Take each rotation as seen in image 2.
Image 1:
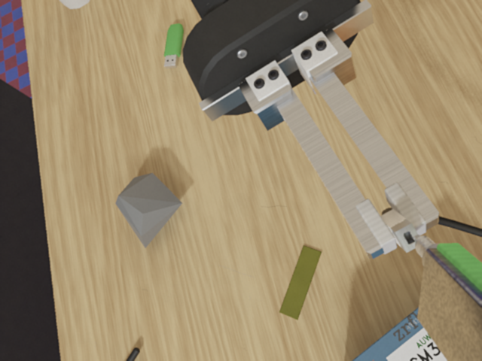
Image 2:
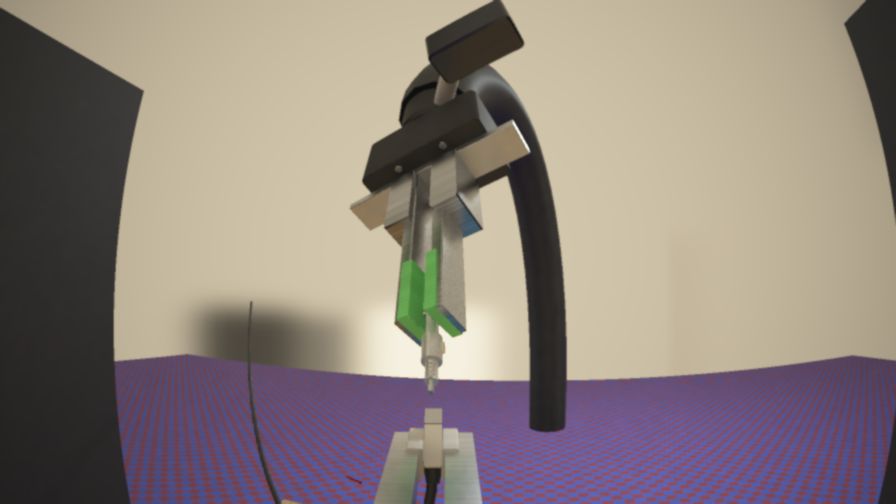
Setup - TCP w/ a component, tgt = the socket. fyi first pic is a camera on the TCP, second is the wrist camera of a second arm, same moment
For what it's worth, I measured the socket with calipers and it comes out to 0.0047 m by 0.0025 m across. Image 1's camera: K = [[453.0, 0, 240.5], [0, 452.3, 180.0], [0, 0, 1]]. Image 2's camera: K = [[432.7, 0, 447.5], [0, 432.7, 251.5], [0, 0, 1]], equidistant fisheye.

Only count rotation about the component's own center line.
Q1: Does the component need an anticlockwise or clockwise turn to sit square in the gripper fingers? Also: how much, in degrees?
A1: Anticlockwise, 24°

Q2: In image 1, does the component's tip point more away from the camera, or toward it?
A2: Away
